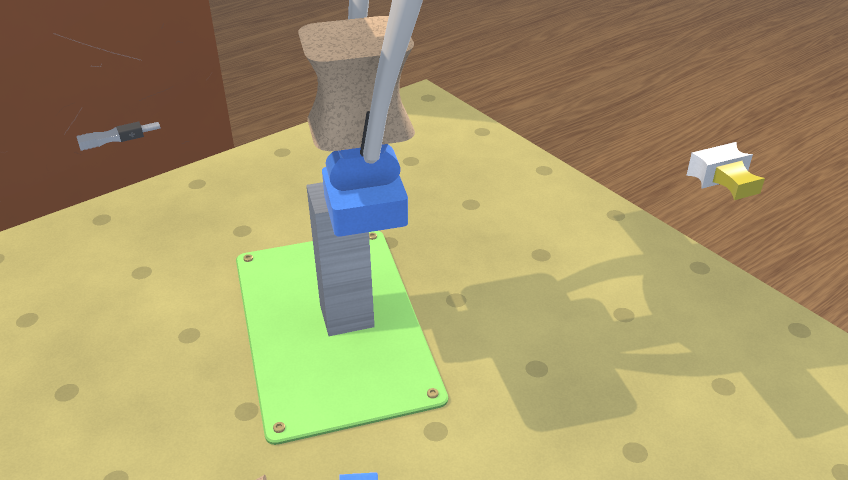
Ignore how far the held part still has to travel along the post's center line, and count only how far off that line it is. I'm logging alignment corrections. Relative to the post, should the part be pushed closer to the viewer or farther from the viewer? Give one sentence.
It should be pushed farther from the viewer.

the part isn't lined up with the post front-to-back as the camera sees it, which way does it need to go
back, away from the camera

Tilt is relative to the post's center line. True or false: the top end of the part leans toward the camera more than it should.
True

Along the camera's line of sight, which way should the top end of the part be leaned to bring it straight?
Away from the camera

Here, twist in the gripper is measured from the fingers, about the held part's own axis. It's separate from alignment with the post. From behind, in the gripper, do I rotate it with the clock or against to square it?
against

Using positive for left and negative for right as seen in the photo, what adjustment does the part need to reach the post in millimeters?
+10 mm
